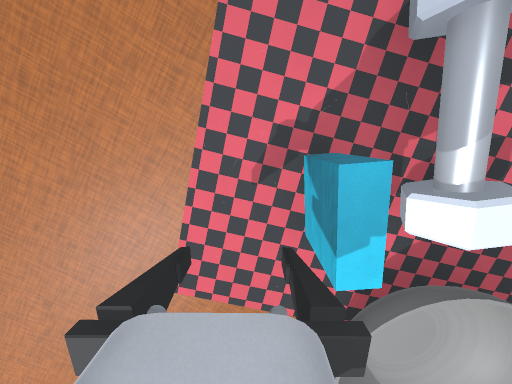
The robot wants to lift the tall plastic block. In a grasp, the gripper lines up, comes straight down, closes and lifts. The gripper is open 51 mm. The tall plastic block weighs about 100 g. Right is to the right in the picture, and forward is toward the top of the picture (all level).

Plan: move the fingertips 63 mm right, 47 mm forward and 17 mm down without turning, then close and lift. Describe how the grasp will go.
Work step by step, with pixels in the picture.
Open fingertips: (300, 166) and (387, 167)
Their height above the table: 43 mm
Way in: clear.
The fingers overlap it by 25 mm from their tips.
Width at the pads: 25 mm
Once gripped, the pads press on it head-on.
Weight: about 100 g
Center of mass: (335, 209), 31 mm horizontally from the middle of where it's gripped
The pads can hold that.
Answer: It's held firmly, and lifts cleanly.

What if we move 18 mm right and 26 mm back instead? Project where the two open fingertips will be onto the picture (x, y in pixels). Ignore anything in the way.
(224, 293) and (310, 293)

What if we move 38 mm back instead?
(196, 310) and (279, 310)

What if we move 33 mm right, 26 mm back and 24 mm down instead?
(251, 269) and (322, 269)
